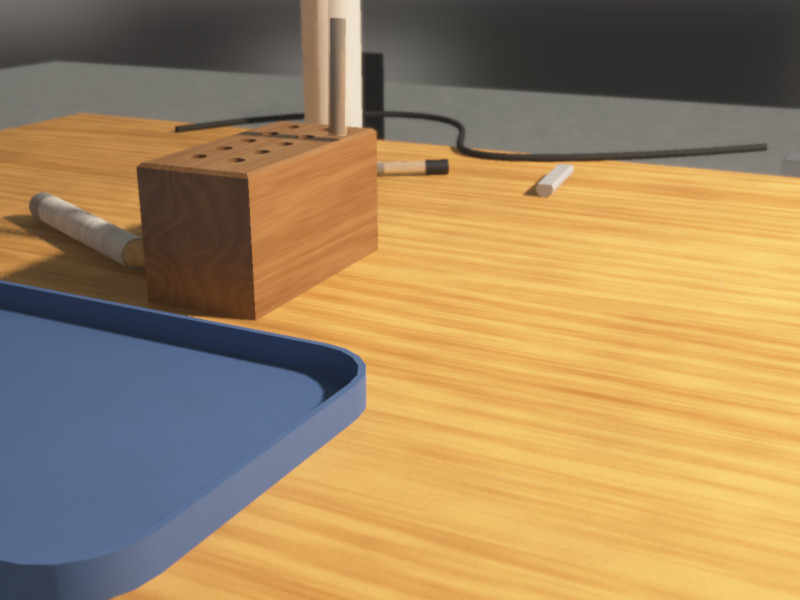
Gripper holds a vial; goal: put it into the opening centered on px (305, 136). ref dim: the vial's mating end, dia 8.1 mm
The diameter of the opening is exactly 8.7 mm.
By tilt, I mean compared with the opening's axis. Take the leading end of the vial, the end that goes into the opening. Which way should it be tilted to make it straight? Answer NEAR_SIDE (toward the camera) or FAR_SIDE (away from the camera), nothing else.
FAR_SIDE
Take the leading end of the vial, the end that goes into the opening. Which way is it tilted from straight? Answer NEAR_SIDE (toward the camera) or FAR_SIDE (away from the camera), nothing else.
NEAR_SIDE
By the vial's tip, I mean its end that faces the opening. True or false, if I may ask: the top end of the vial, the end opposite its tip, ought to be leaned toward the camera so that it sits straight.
True
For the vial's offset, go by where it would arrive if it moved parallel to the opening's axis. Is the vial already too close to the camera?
Yes
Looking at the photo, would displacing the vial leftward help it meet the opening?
Yes
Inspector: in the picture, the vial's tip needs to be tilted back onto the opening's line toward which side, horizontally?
Right
